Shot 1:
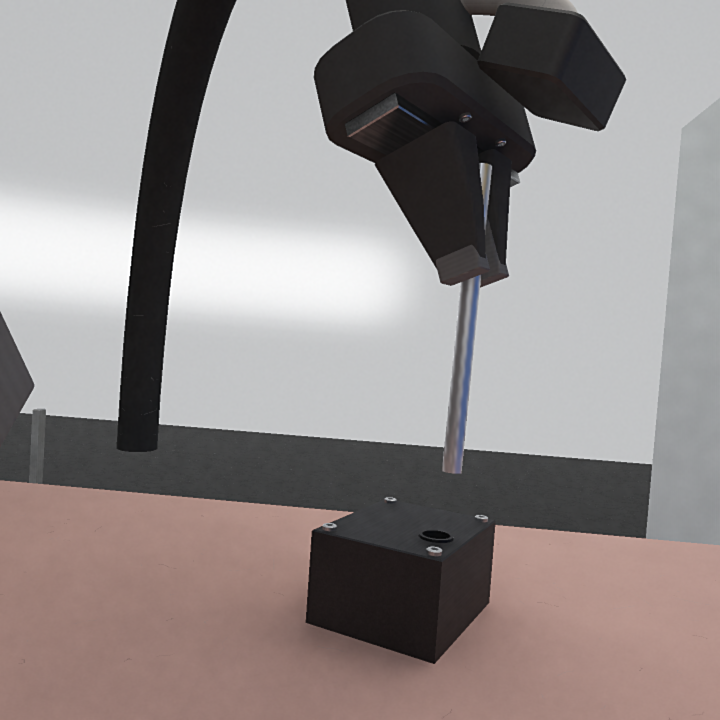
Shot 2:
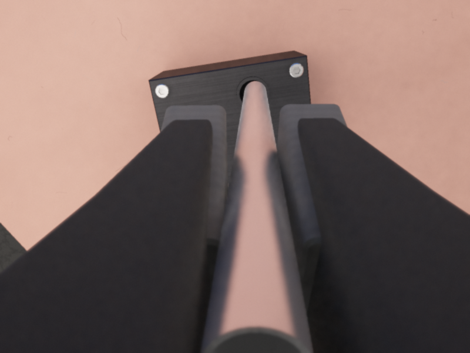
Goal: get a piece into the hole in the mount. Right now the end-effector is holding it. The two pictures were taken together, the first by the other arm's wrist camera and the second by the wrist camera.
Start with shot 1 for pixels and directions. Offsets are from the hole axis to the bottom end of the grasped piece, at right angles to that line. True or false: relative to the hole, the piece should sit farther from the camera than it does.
True

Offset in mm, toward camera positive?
2.0 mm

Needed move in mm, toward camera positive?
-2.0 mm

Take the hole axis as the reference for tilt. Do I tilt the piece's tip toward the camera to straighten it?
No.

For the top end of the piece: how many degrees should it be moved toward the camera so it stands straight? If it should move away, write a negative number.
+2.5°

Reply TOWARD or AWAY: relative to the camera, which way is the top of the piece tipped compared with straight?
AWAY

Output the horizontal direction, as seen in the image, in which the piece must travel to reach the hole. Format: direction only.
left

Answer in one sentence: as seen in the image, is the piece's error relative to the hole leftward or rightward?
Its error is rightward.

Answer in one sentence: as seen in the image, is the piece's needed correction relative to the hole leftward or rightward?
Its needed correction is leftward.
